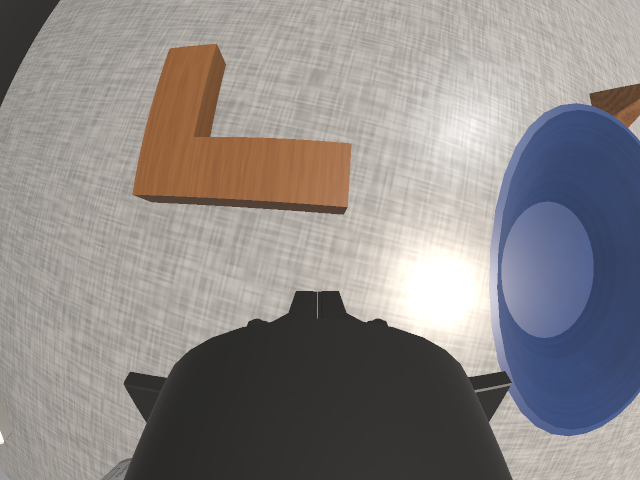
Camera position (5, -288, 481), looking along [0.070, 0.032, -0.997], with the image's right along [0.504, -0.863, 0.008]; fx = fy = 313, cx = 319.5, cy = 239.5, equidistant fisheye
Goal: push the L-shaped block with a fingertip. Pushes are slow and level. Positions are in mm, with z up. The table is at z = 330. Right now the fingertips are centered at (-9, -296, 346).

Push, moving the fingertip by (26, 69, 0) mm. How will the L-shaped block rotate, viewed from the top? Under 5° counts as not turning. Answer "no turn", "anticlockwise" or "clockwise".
no turn

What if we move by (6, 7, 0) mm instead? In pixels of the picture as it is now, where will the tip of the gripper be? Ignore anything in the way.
(309, 279)
